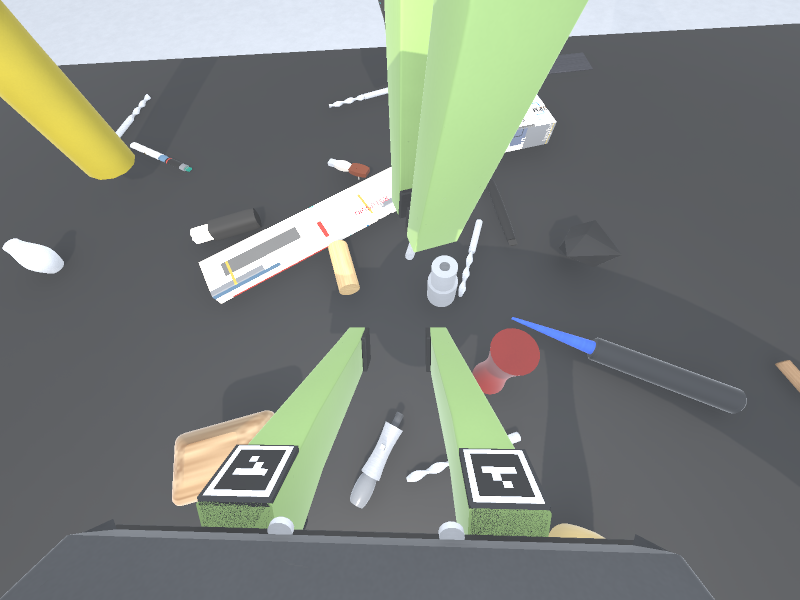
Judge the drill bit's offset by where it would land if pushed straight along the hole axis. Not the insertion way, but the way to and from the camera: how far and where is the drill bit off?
1 mm too far from the camera

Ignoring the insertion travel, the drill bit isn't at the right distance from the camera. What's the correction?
Bring it closer to the camera.

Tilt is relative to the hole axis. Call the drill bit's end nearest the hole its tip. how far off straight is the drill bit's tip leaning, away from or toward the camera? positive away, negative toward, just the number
+14°

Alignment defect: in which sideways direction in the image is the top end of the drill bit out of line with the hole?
Right

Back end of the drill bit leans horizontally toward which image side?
Right

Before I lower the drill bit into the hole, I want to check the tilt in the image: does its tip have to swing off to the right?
Yes

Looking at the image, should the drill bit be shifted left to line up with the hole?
No

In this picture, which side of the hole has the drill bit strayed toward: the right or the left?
It has strayed toward the left.

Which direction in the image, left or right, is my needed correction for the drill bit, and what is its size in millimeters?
Right, 22 mm
